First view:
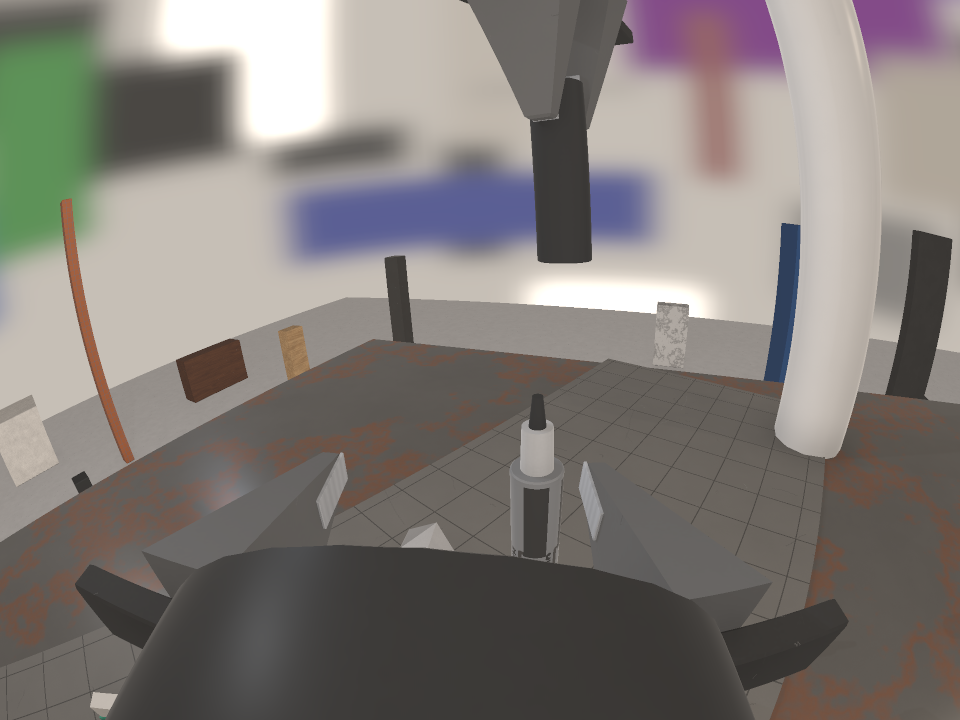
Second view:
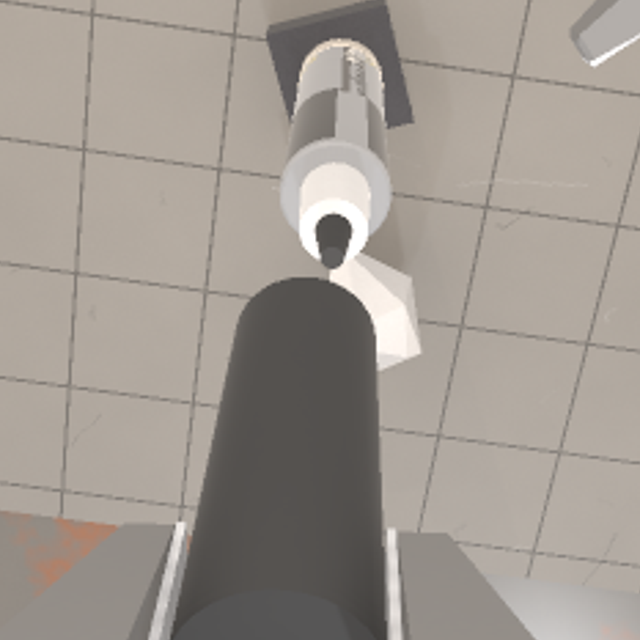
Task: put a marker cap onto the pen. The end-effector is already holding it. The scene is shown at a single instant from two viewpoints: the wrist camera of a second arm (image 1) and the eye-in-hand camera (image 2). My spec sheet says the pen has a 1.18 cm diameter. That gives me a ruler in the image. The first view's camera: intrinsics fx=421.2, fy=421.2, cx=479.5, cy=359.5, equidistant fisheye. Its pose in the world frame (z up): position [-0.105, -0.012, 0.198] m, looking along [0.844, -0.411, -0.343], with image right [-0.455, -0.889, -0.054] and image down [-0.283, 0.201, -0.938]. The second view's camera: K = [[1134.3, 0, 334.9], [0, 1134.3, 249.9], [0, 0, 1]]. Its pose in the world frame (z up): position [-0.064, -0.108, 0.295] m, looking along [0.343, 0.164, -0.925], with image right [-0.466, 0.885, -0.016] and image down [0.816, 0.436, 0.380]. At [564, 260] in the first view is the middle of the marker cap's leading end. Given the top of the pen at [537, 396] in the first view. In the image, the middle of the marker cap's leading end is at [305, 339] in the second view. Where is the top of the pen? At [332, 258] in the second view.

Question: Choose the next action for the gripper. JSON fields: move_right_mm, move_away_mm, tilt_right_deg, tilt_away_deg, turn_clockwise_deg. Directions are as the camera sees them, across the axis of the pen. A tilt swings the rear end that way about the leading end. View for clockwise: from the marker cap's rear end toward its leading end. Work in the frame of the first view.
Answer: {"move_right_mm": -8.2, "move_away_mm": 1.6, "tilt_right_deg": 1, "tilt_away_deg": 0, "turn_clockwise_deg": 0}
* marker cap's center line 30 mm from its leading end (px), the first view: [560, 154]
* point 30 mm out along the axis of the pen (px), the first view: [536, 302]
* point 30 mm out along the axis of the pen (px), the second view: [327, 352]
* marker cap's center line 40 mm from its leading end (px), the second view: [284, 579]
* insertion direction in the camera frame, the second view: [0.02, -0.38, 0.93]
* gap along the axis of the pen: 42.6 mm
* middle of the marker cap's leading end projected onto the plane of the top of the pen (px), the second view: [317, 206]
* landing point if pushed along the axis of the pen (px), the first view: [563, 398]
